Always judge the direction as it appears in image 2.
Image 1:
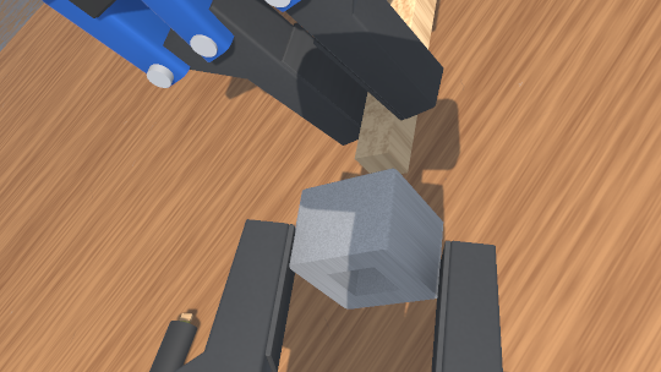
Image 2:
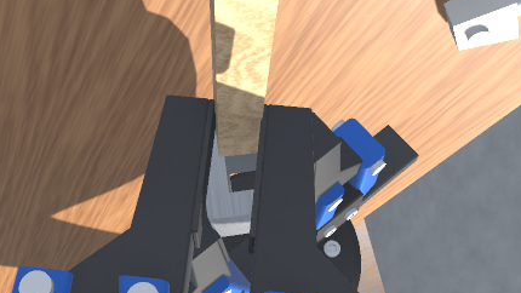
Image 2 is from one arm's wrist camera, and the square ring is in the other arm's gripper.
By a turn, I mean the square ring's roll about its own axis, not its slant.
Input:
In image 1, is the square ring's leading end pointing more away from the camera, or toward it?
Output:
away

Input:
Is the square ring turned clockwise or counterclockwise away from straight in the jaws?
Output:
clockwise
